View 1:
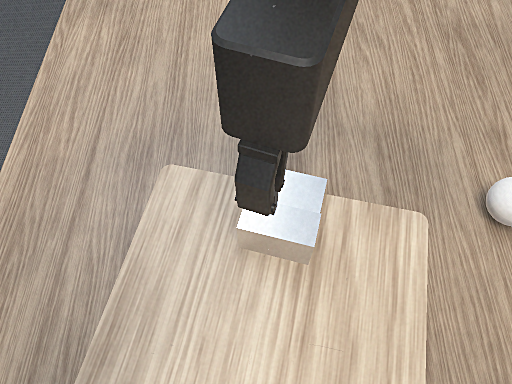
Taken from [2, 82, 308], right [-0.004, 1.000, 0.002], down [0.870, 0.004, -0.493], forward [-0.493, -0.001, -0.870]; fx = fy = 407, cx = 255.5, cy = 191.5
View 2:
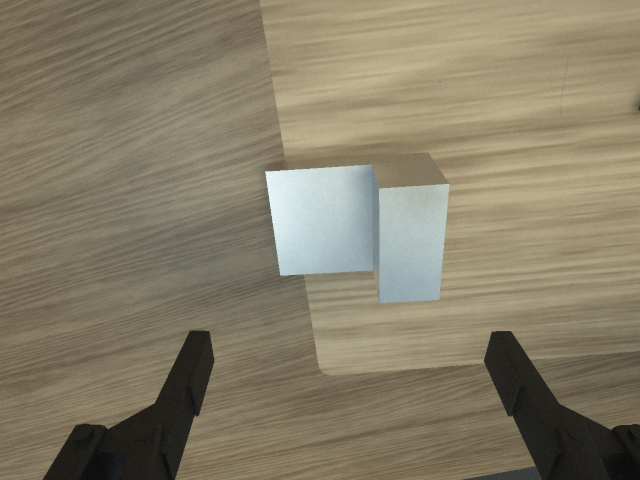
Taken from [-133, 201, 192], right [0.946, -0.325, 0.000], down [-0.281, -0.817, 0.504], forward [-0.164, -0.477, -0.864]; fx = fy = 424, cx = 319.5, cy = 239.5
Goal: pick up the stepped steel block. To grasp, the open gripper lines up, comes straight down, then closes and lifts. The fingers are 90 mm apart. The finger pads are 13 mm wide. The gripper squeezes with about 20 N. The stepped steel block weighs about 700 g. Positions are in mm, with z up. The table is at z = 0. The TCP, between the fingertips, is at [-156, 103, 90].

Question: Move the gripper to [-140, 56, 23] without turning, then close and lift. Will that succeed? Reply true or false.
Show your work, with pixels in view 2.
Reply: Open fingertips: [310, 309] and [486, 309]
Their height above the table: 23 mm
Way in: clear.
Between the pads: nothing. They close 9 mm to the side of it.
Answer: false
